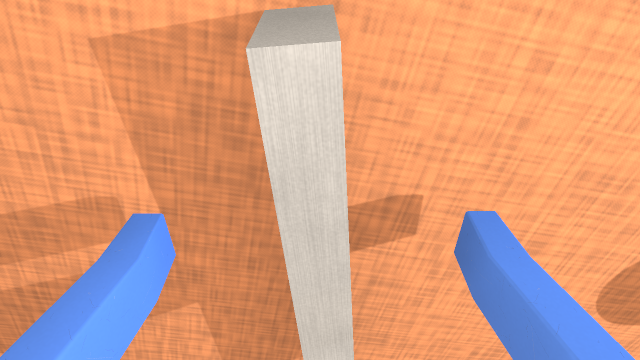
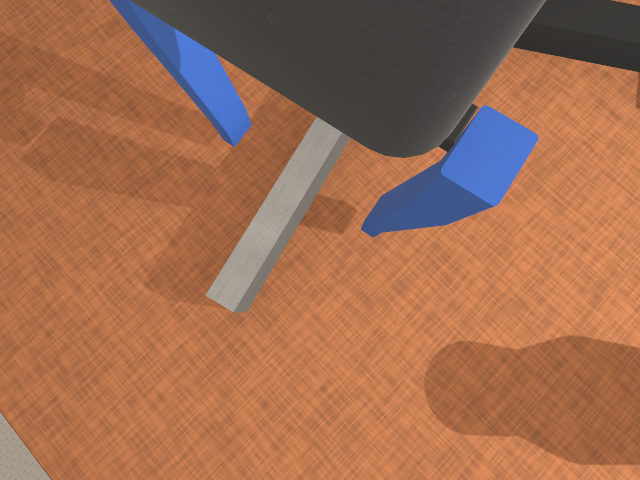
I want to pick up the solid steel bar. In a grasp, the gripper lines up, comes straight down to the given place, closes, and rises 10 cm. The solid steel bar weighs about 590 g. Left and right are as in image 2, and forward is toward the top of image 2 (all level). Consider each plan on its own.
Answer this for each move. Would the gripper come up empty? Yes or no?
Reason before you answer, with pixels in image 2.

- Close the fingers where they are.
Open fingertips: [243, 135] and [368, 216]
Their height above the table: 15 mm
Way in: clear.
The fingers overlap it by 17 mm from their tips.
Width at the pads: 17 mm
Once gripped, the pads press on it head-on.
Weight: about 590 g
Center of mass: [296, 191], 12 mm horizontally from the middle of where it's gripped
The pads can hold that.
Answer: No

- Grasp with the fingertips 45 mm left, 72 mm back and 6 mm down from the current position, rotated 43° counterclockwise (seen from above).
Open fingertips: [145, 313] and [301, 289]
Their height above the table: 9 mm
Way in: clear.
The fingers overlap it by 23 mm from their tips.
They meet a corner or a slope.
That's too steep for friction to hold.
Answer: Yes
